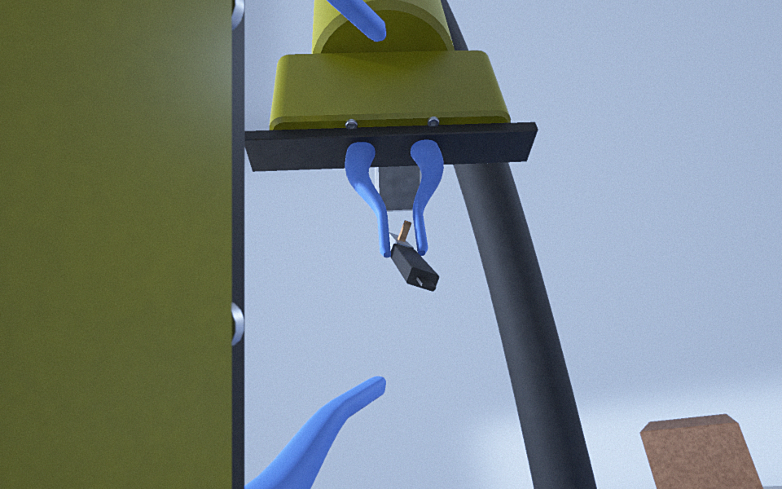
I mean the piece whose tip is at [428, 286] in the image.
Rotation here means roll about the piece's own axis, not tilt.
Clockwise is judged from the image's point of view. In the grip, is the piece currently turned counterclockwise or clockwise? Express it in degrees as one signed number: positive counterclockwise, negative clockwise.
-22
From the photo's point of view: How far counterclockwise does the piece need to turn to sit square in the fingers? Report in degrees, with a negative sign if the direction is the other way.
22
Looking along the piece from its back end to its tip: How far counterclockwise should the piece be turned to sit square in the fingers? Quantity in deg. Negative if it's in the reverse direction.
-22
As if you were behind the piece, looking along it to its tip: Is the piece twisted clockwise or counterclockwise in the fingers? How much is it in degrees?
counterclockwise, 22°
